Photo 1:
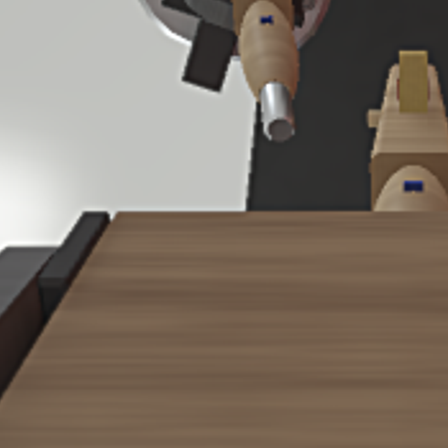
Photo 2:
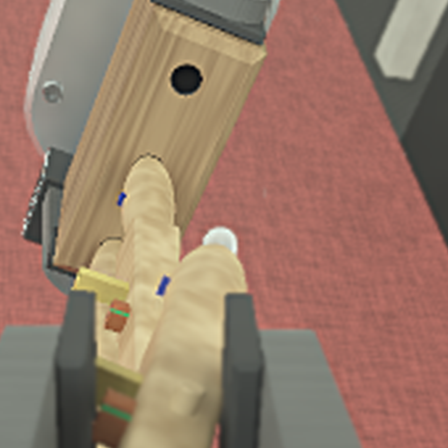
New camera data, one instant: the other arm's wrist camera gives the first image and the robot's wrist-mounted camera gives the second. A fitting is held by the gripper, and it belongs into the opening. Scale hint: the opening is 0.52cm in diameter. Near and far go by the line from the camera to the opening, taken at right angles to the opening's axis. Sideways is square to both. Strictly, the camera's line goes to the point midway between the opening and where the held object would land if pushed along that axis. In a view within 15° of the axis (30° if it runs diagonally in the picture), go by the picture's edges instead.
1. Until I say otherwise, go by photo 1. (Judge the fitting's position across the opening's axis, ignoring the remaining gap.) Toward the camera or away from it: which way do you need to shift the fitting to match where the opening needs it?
Toward
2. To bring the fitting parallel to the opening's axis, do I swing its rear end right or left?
Right
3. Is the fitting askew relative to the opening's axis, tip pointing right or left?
Right
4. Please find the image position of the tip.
[280, 130]
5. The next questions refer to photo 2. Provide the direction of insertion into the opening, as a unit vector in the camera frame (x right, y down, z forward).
[0.01, -0.61, 0.80]
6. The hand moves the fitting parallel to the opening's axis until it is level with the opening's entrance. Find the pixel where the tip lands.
[204, 79]
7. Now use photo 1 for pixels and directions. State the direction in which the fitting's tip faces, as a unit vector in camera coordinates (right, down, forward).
[0.16, 0.64, -0.75]
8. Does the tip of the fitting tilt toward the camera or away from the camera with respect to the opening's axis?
Away
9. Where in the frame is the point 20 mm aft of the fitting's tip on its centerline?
[271, 68]
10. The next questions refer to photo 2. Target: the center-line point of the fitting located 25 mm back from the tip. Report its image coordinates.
[205, 297]
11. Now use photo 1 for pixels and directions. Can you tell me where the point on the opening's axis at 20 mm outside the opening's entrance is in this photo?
[251, 218]
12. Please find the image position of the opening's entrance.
[225, 295]
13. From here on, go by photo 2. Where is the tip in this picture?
[220, 242]
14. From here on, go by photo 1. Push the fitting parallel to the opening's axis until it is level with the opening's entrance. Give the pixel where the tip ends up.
[215, 322]
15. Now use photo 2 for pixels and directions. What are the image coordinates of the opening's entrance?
[186, 79]
